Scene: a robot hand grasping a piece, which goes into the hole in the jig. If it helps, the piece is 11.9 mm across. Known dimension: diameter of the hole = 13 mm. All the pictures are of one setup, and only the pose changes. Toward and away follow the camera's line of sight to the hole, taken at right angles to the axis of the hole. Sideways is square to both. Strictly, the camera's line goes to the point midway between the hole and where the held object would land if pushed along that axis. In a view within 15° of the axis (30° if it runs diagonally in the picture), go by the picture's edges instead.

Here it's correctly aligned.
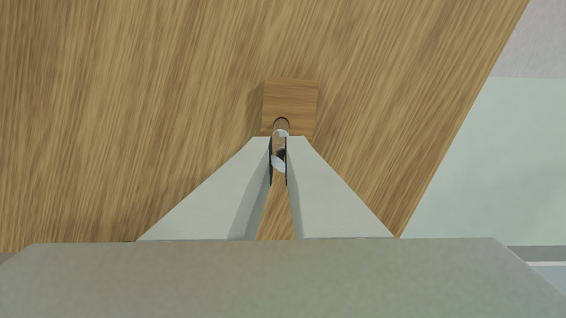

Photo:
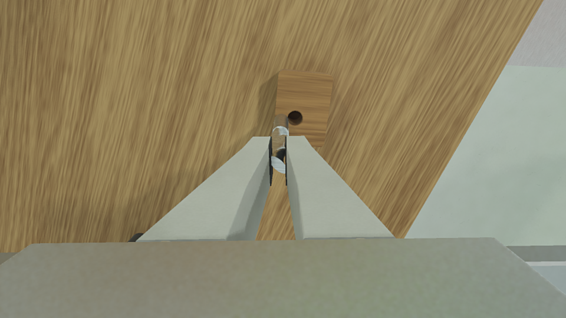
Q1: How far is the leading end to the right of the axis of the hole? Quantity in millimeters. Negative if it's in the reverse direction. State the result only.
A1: -11.7

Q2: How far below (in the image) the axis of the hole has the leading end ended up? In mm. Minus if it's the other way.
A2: +1.1

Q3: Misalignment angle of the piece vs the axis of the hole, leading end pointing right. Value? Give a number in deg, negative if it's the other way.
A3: 0.0

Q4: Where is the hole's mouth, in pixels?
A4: (295, 118)

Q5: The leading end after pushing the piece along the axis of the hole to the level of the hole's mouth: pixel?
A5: (281, 119)

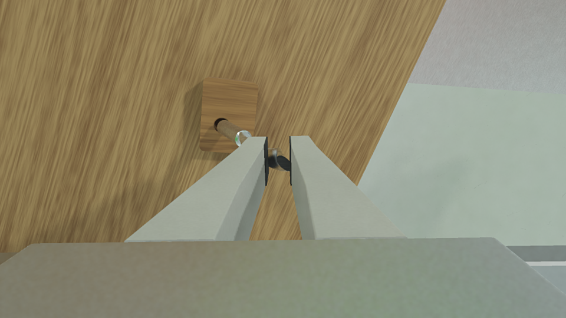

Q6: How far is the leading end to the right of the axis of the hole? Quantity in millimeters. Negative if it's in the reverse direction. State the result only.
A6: +1.7

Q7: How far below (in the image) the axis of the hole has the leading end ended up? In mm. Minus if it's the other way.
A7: -0.6

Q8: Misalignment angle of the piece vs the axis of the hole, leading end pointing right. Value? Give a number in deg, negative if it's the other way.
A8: -14.7

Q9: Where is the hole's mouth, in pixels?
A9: (221, 125)

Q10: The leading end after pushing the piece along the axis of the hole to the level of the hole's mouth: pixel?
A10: (223, 124)

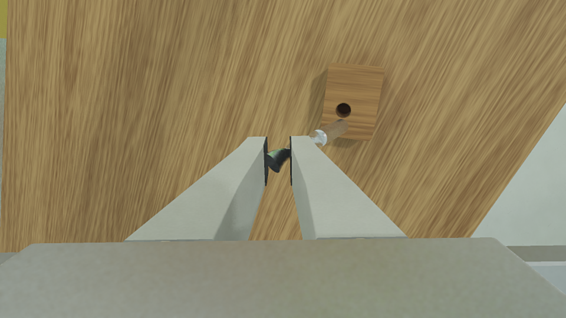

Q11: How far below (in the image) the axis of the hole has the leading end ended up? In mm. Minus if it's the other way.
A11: +10.0

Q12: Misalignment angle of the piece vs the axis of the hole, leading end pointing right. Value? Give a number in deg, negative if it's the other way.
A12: +14.7

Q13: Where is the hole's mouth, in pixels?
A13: (343, 110)

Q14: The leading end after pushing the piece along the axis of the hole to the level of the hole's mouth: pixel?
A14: (342, 122)

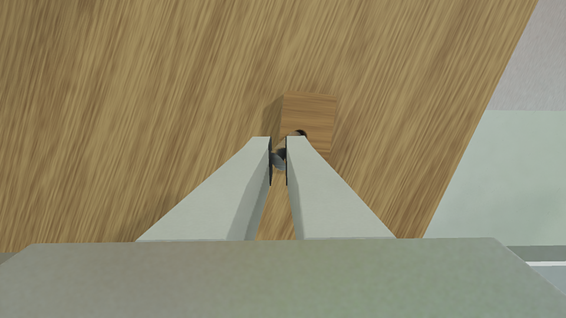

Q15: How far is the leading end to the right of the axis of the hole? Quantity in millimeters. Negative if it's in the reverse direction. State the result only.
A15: -4.3

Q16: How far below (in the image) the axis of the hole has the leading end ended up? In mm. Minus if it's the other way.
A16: +0.3

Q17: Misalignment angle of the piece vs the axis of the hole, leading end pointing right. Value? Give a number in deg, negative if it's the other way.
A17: +8.9

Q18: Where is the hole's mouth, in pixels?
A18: (299, 137)

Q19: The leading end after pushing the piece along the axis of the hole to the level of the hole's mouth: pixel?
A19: (294, 137)

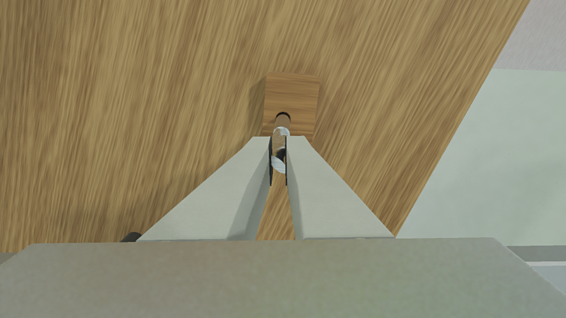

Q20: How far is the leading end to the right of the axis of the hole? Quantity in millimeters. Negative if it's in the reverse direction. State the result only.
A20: +0.1

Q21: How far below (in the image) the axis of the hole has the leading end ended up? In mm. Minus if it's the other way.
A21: +0.1

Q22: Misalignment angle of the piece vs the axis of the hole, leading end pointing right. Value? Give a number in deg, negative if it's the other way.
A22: -0.2

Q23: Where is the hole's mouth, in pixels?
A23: (282, 119)

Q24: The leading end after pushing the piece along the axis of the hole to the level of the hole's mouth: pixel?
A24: (283, 119)

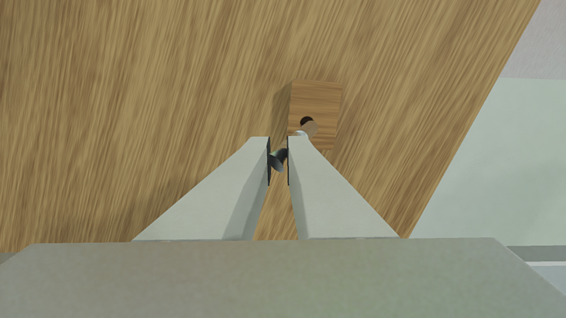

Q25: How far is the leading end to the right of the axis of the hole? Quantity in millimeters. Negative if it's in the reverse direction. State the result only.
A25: +1.9

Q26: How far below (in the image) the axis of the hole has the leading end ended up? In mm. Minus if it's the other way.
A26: -1.2

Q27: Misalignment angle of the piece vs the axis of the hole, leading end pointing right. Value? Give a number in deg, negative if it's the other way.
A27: +13.8

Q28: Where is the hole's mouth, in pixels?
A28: (307, 123)

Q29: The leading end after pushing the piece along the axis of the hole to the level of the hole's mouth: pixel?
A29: (309, 122)

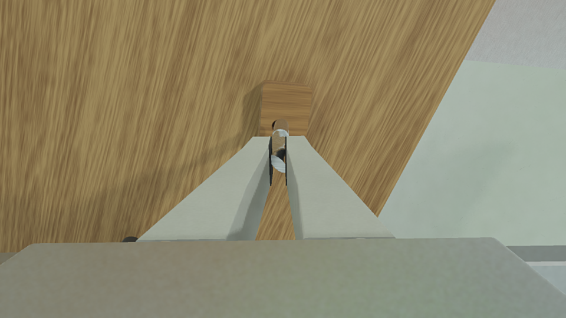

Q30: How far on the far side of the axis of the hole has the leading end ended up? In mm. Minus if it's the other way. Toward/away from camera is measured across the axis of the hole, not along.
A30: -8.2

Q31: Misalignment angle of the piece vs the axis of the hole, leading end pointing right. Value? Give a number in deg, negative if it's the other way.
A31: +4.7

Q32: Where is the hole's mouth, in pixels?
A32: (278, 126)

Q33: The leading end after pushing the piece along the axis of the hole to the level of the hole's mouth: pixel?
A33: (278, 117)
